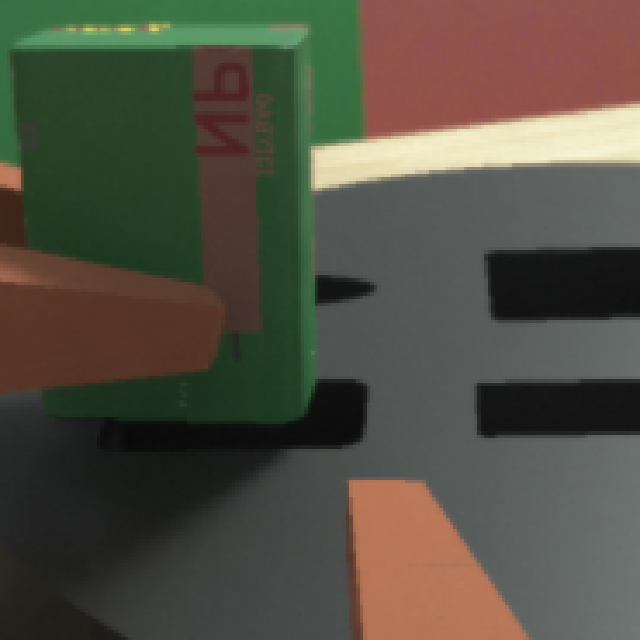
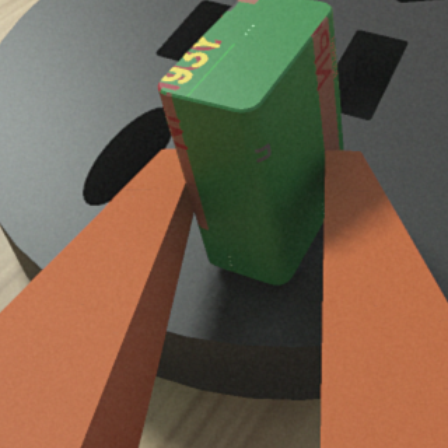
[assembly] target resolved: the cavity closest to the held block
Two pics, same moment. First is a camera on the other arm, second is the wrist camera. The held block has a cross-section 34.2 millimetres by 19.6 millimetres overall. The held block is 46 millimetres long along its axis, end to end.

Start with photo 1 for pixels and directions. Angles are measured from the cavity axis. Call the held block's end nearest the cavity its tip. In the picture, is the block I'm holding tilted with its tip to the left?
Yes
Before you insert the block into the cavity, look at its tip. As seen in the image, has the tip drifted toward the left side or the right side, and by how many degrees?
The left side, 2.7 degrees
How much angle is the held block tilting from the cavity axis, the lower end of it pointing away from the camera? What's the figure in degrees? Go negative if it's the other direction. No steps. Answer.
-5.2
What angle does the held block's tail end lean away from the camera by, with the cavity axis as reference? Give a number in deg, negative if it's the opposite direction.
+5.2
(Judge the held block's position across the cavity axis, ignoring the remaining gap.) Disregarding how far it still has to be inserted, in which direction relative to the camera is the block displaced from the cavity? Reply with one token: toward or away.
away
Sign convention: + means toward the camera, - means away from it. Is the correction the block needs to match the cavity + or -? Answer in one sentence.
The correction is +.
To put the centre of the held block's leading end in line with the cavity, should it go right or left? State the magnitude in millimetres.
right, 6.7 mm
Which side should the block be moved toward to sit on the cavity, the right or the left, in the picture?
right
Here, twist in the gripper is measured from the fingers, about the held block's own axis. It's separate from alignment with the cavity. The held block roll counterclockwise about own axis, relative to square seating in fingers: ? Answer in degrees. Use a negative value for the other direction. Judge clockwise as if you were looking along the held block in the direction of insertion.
-23.3
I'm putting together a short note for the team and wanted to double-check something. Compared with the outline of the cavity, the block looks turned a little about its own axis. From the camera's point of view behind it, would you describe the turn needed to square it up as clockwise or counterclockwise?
Counterclockwise
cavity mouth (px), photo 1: (235, 414)
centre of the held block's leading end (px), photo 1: (183, 395)
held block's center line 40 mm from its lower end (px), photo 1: (165, 87)
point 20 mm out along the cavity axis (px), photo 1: (222, 272)
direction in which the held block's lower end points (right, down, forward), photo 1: [0.03, 0.93, 0.37]
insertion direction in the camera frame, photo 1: [0.06, 0.89, 0.46]
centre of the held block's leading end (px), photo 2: (280, 216)
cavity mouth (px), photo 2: (293, 202)
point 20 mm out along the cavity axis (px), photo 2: (291, 142)
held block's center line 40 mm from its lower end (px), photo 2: (254, 71)
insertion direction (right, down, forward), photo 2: [-0.01, 0.71, 0.70]
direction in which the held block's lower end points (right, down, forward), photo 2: [0.07, 0.75, 0.66]
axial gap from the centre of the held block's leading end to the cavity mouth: 2.9 mm
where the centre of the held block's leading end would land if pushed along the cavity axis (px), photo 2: (280, 224)
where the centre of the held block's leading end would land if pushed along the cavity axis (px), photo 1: (185, 414)
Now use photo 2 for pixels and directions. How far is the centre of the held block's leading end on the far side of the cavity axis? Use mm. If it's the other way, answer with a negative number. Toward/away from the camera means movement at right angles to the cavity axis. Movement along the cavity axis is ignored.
-6.1
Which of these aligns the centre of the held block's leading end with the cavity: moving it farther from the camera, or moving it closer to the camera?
farther
